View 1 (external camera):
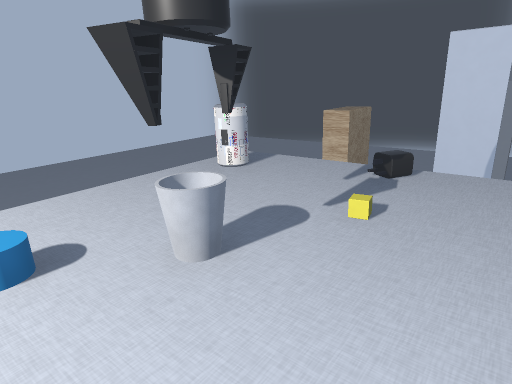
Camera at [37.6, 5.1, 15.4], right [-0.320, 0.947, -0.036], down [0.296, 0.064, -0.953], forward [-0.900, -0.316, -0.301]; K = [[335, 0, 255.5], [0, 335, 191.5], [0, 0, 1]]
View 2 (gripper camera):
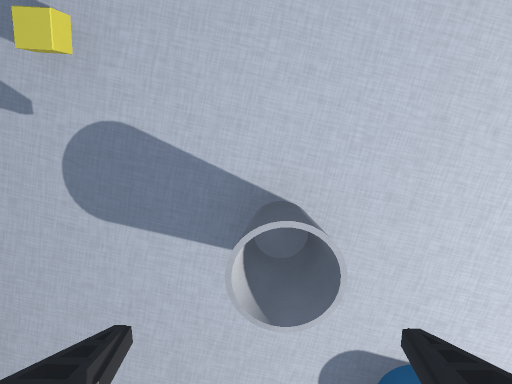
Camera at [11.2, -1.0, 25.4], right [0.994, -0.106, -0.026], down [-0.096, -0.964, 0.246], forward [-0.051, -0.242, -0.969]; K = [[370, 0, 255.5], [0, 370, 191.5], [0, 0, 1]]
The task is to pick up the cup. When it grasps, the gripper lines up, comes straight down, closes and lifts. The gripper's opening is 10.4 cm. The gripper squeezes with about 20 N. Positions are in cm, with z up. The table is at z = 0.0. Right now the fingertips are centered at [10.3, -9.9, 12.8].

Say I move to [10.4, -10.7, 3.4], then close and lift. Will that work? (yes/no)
yes

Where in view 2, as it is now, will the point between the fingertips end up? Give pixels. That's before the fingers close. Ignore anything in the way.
[268, 254]

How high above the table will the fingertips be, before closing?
3.4 cm

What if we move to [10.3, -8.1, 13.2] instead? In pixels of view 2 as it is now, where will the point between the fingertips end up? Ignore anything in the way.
[260, 298]

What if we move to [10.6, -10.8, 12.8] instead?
[277, 354]

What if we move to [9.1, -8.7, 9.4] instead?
[238, 269]

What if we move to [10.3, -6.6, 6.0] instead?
[259, 205]

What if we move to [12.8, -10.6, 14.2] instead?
[338, 372]

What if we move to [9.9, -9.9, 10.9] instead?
[257, 308]
